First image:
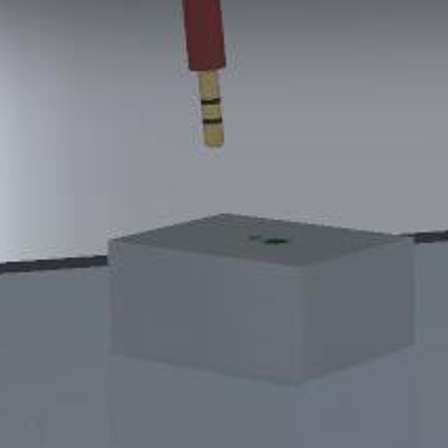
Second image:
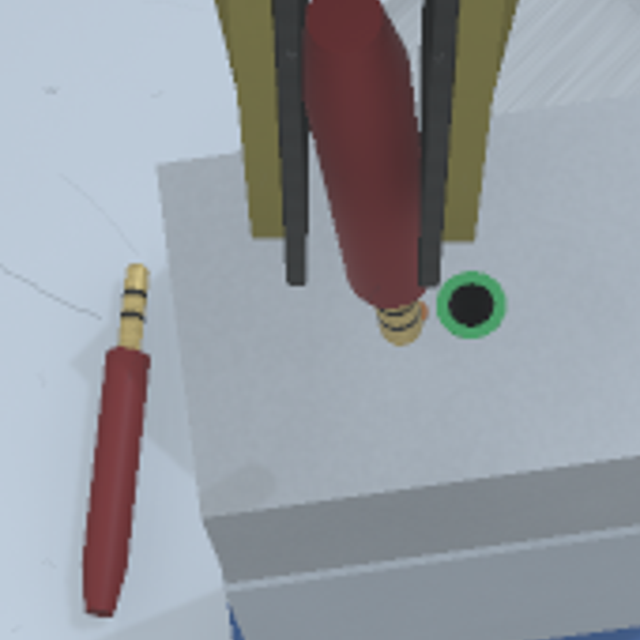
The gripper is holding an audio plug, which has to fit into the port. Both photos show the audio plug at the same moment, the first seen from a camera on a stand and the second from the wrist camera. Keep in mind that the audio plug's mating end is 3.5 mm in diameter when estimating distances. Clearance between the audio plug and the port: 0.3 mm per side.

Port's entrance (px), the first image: [275, 241]
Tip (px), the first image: [214, 146]
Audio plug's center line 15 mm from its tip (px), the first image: [207, 62]
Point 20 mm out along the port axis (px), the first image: [274, 130]
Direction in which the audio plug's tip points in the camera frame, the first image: [0.09, 0.98, 0.19]
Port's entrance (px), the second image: [471, 305]
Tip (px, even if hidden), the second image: [401, 326]
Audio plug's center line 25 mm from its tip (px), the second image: [379, 208]
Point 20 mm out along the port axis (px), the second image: [468, 201]
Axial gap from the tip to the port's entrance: 17.7 mm
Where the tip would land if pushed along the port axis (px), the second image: [409, 407]
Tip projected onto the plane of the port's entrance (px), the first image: [216, 245]
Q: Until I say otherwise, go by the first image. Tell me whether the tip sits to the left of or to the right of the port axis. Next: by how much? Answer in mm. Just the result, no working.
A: 10.5 mm left
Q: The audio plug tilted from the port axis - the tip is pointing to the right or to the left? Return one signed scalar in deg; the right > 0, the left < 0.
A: 4
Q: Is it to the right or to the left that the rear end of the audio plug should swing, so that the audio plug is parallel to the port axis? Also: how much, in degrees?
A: 4° right
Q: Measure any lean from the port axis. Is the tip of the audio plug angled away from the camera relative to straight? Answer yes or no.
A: yes
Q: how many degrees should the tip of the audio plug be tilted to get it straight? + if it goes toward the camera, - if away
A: +2°
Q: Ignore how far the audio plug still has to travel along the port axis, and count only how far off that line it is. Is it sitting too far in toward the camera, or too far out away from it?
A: Too far in toward the camera
